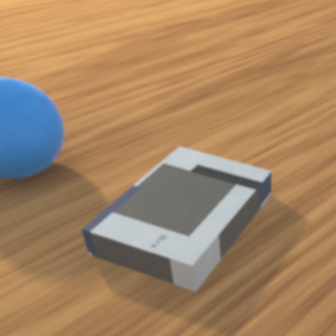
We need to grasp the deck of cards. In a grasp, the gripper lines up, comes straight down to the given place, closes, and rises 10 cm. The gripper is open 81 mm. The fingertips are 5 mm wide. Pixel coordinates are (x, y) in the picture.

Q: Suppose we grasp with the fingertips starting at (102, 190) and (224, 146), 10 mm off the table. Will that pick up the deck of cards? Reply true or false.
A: false
